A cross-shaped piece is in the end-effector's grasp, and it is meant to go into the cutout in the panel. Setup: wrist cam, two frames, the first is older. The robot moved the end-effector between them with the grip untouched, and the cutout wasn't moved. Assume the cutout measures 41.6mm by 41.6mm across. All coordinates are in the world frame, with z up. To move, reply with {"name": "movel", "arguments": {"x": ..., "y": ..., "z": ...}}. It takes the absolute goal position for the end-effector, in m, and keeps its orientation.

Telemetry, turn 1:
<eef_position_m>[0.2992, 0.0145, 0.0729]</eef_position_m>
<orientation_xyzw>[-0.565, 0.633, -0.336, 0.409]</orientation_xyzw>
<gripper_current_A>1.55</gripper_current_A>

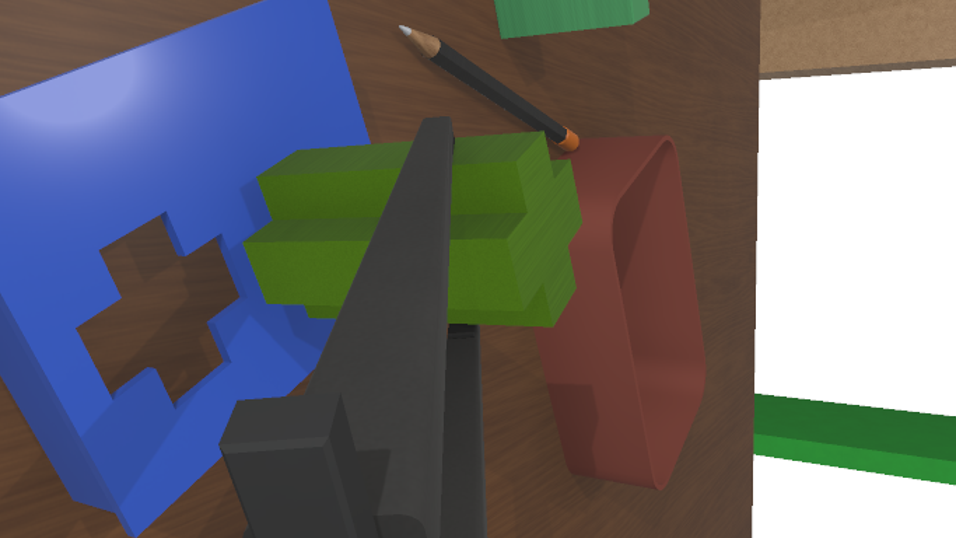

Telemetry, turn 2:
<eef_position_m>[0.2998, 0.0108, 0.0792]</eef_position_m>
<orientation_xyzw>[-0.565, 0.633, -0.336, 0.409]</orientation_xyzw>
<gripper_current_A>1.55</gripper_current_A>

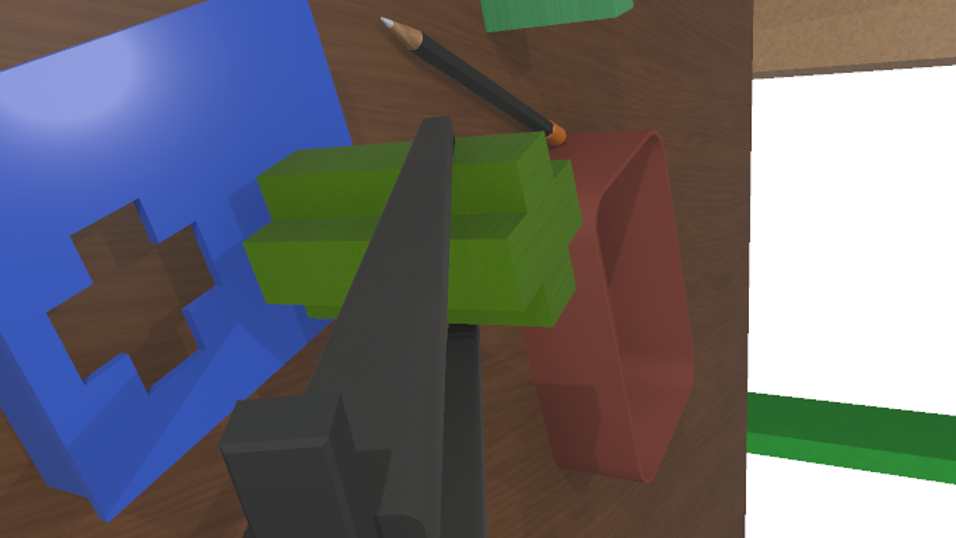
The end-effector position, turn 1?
[0.2992, 0.0145, 0.0729]

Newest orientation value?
[-0.565, 0.633, -0.336, 0.409]
